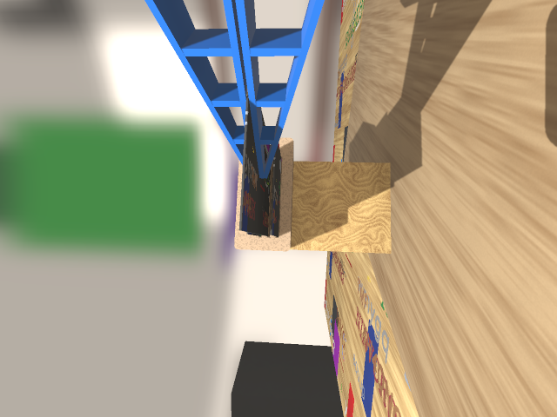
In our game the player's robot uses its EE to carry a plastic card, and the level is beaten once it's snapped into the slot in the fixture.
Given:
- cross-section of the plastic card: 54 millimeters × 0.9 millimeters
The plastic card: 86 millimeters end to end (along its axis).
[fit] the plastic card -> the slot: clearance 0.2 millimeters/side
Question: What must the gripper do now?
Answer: It's lined up and straight, so push it straight in.
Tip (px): (269, 192)
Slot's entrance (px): (270, 196)
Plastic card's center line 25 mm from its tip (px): (264, 184)
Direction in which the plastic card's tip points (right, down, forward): [0.05, 0.12, 0.99]
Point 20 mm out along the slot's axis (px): (267, 190)
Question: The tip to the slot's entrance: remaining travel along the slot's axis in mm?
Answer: Can't tell exactly from nearly end-on: roughly 4 to 24 mm. A side view would help.
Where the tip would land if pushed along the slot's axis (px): (270, 196)
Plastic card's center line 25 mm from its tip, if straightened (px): (264, 184)
